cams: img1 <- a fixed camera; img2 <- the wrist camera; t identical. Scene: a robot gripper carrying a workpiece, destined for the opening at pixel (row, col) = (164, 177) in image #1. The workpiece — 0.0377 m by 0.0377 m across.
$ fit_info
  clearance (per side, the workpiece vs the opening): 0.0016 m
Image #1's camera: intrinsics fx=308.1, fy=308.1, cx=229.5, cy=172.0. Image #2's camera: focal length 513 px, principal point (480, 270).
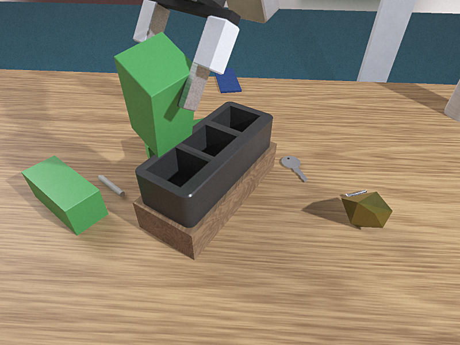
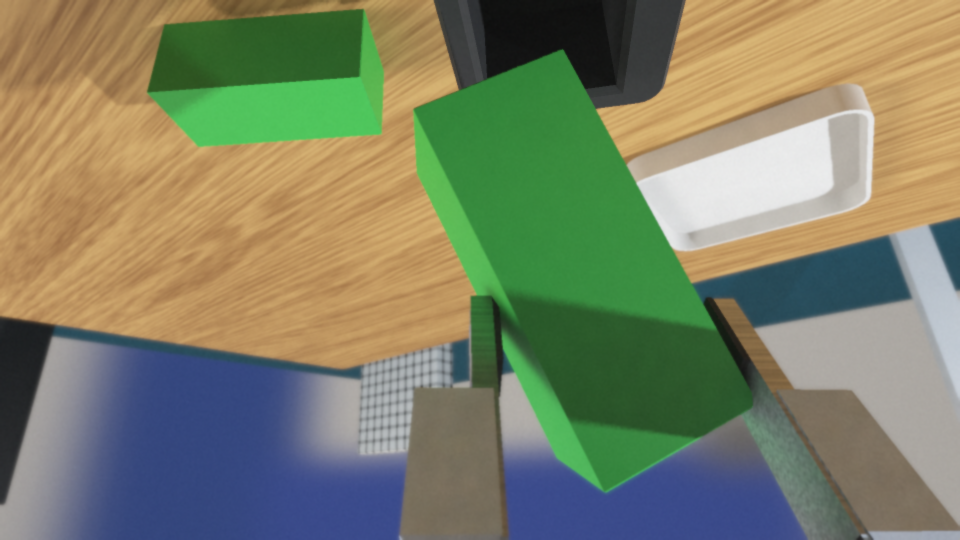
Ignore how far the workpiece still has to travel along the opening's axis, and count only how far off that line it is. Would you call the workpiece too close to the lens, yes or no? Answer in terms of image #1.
No
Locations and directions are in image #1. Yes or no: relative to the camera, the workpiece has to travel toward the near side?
Yes
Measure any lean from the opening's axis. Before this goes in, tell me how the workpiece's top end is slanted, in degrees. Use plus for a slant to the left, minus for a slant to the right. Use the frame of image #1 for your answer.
-3°
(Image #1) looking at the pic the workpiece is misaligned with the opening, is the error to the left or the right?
to the left
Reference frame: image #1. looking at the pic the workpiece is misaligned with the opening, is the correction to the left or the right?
to the right
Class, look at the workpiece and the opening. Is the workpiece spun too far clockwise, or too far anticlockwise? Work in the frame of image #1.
clockwise
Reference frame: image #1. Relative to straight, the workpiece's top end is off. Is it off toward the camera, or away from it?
toward
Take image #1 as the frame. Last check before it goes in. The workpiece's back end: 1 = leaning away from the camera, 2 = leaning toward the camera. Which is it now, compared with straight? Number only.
2
